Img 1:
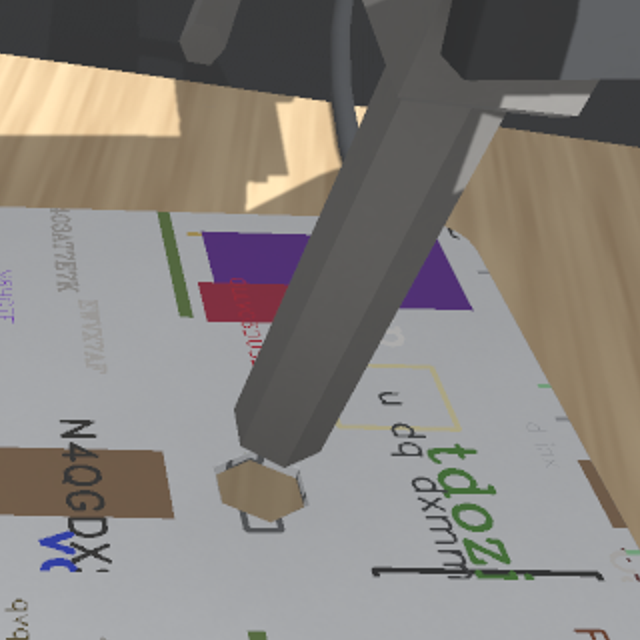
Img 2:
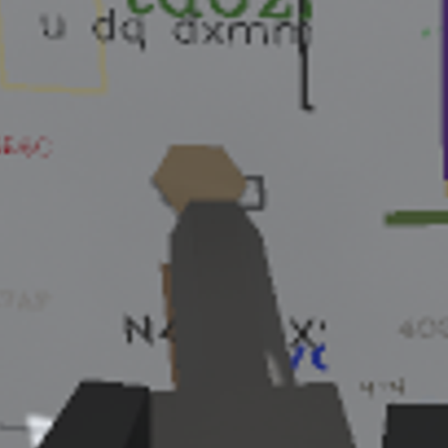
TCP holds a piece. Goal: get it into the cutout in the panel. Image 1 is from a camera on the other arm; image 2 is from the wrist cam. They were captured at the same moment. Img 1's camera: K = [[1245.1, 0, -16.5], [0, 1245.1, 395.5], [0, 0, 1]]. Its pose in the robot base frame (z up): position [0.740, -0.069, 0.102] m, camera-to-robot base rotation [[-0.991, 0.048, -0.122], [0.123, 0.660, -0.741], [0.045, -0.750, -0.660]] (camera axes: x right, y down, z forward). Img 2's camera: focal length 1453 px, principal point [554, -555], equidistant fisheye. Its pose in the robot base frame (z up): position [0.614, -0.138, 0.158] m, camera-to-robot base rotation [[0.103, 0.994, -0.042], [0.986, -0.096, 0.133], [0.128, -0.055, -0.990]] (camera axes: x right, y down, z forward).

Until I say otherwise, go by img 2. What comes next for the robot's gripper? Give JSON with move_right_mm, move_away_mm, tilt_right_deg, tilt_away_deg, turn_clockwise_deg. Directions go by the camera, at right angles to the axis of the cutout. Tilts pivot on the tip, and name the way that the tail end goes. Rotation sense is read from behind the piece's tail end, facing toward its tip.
{"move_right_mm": -3.0, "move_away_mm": -0.3, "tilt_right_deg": -7, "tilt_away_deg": 7, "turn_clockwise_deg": 0}
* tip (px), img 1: [276, 430]
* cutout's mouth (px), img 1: [261, 484]
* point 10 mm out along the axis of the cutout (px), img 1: [278, 422]
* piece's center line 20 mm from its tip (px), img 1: [338, 304]
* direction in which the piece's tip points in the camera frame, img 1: [-0.13, 0.64, 0.76]
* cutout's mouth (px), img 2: [199, 184]
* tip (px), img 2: [214, 235]
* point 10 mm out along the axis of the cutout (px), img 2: [190, 221]
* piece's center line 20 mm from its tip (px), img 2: [225, 311]
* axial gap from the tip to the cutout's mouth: 11.4 mm
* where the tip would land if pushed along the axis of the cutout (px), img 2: [223, 192]
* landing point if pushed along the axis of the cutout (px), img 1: [257, 501]
